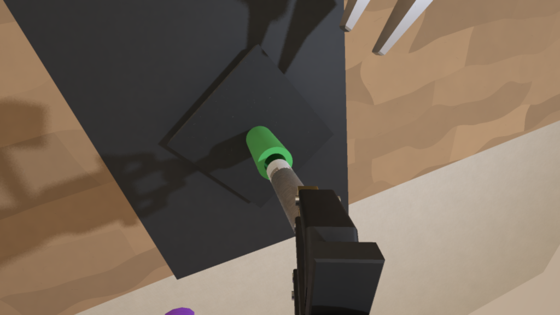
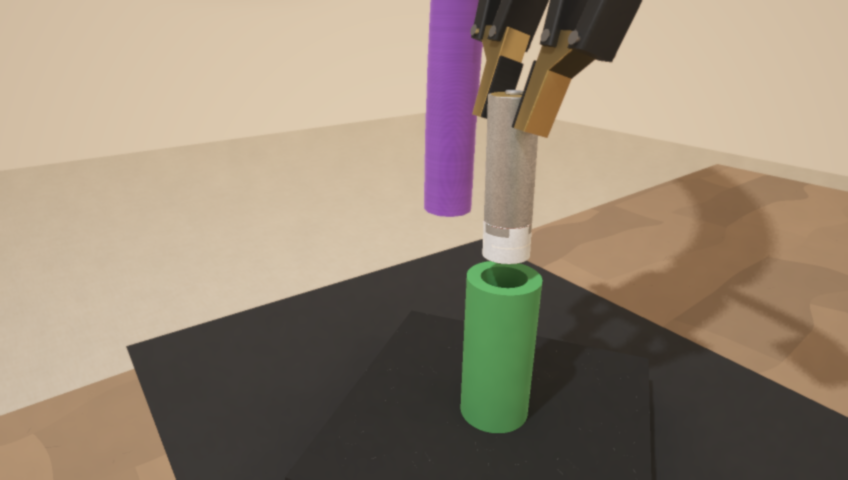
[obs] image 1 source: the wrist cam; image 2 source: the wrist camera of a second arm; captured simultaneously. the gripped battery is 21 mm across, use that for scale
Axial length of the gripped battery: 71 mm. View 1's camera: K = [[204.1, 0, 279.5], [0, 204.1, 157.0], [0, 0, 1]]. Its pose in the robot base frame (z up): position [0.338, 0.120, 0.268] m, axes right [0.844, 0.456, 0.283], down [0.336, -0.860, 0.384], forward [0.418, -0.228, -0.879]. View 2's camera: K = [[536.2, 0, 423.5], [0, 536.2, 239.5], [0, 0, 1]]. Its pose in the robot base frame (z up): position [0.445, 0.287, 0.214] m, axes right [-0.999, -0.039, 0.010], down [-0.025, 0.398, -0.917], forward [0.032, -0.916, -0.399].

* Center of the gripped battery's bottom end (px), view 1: (278, 169)
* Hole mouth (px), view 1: (275, 163)
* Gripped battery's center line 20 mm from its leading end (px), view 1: (284, 181)
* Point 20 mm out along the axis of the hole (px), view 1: (281, 173)
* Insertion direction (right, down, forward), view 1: [-0.28, -0.38, 0.88]
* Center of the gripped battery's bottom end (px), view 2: (506, 255)
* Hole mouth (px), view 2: (504, 276)
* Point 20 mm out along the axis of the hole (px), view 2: (507, 236)
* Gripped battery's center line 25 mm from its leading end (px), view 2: (508, 201)
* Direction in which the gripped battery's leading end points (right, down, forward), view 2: [0.01, 0.93, 0.37]
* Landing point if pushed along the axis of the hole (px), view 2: (504, 276)
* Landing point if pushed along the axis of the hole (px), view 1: (274, 164)

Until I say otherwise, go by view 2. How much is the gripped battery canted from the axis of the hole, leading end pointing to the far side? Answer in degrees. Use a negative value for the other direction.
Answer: -1.9

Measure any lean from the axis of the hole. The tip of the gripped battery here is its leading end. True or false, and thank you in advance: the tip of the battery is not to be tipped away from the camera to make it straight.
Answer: False

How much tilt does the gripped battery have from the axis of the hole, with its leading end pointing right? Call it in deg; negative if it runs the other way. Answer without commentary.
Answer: 1.4

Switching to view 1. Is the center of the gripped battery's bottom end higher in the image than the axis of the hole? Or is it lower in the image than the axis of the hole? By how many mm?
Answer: 1 mm lower
